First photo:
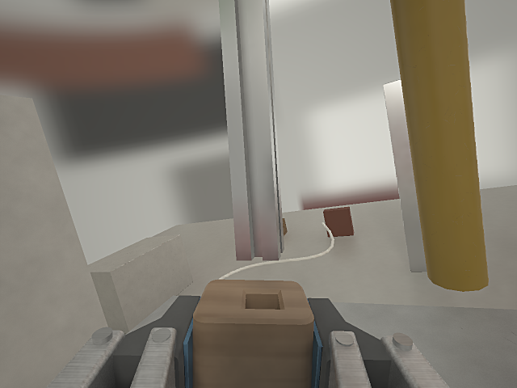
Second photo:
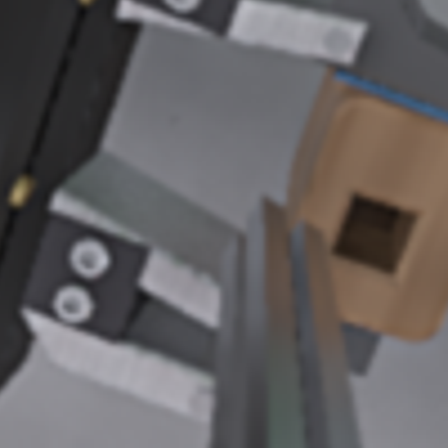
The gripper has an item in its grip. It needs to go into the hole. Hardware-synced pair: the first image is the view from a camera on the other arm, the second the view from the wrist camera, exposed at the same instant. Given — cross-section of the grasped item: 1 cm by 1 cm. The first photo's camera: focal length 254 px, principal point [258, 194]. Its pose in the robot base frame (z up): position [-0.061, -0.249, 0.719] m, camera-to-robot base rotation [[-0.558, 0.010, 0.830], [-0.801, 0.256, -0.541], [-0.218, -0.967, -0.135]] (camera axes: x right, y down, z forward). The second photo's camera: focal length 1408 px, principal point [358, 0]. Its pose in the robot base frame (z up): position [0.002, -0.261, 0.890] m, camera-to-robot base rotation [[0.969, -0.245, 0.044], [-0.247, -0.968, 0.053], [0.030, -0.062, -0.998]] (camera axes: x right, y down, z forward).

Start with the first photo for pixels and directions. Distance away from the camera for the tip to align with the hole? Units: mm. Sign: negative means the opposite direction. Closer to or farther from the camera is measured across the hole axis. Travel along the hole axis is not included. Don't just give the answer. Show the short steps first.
The first photo: tip at [261, 254], hole at [262, 298]
The second photo: tip at [273, 243], hole at [374, 237]
Let g be the gap along the axis, d the offset away from the first photo's camera, and s the offset to the right in the first photo
s ≈ -0.5 mm
In the first photo it looks 10.1 mm out along the axis: 0.89 g + 0.45 d = 10.1
In the second photo it looks -13.9 mm across the axis (right is positive): 0.91 d - 0.41 s = -13.9
Solving: g = 19.2 mm, d = -15.5 mm
Answer: 15.5

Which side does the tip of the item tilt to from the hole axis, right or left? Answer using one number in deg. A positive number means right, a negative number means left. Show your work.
Tip at [261, 254]
50 mm back along its center line: [248, 50]
If it were straight, that would be at [267, 45]
The difference has a component of 18.8 px left
At about 4.2 px/mm, that's 18.8 / 4.2 = 4.5 mm
Its back end leans asin(4.5 / 50) = 5° that way, so its tip points right
Answer: 5

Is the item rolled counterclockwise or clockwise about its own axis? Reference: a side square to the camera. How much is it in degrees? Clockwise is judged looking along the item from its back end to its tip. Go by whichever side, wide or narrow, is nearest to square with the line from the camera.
Clockwise, 13°

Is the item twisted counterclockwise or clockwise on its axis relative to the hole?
Clockwise

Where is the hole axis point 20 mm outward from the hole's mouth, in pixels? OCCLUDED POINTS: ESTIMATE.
[264, 235]

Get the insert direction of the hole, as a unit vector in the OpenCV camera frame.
[-0.02, 1.00, 0.08]

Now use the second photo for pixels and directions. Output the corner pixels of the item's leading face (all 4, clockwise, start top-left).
[262, 193], [323, 231], [284, 292], [222, 254]

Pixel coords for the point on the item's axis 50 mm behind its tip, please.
[280, 386]

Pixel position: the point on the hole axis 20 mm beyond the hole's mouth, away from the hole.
[376, 288]

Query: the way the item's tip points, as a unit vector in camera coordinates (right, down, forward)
[-0.07, -0.12, 0.99]

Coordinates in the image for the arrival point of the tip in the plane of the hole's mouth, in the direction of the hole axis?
[280, 197]

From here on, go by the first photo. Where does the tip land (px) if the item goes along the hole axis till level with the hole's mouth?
[259, 327]

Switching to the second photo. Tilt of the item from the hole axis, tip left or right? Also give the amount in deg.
Left, 4°

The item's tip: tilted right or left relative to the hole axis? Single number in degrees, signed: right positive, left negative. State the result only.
-4

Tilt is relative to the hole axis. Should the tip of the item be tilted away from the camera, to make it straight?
No

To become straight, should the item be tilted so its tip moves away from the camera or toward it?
It should be tilted so its tip moves toward the camera.
